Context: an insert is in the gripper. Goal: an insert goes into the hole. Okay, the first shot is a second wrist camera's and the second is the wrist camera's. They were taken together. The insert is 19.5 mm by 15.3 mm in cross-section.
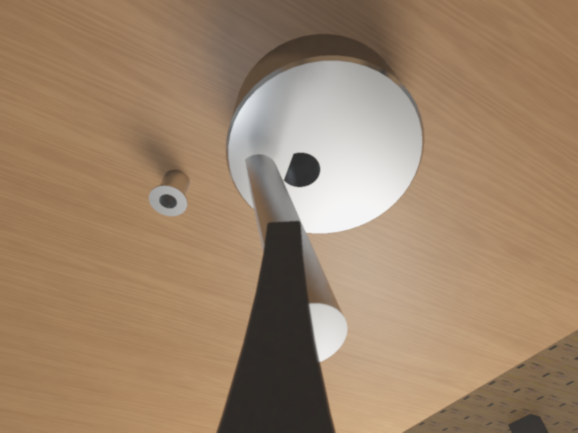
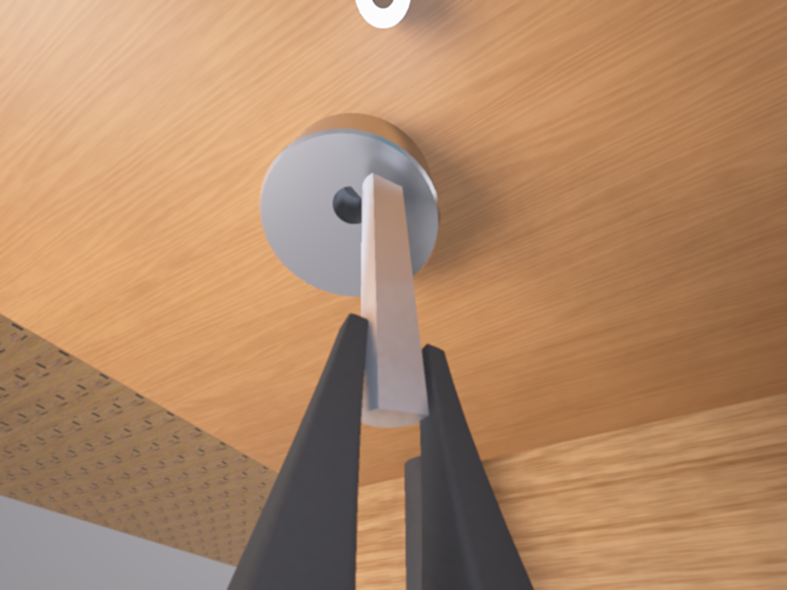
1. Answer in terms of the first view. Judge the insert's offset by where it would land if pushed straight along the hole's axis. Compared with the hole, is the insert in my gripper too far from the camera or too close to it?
It's too close to the camera.
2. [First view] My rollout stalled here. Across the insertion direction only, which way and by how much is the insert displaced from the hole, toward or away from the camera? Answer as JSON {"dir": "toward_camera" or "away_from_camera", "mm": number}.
{"dir": "toward_camera", "mm": 5.6}
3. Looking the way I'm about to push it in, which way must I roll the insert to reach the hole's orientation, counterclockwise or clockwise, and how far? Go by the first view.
Clockwise, 22°.
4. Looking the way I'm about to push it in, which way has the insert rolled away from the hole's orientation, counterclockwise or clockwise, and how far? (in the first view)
Counterclockwise, 22°.
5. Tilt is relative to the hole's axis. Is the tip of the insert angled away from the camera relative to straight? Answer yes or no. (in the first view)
yes
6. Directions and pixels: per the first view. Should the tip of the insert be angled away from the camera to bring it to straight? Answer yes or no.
no
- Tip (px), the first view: [258, 173]
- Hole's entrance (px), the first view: [300, 170]
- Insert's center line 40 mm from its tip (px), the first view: [268, 208]
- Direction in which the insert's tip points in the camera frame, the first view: [-0.18, -0.45, 0.87]
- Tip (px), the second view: [382, 189]
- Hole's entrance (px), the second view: [352, 205]
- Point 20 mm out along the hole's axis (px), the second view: [348, 222]
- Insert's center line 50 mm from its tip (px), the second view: [386, 264]
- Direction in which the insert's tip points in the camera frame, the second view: [-0.05, -0.79, 0.61]
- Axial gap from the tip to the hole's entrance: 12.8 mm
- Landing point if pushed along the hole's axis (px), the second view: [383, 180]
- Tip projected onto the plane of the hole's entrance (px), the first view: [259, 160]
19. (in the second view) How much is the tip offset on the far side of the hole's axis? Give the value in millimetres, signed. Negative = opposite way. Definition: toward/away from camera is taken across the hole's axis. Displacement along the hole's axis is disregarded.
-17.6
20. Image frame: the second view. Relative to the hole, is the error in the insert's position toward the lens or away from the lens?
Toward the lens
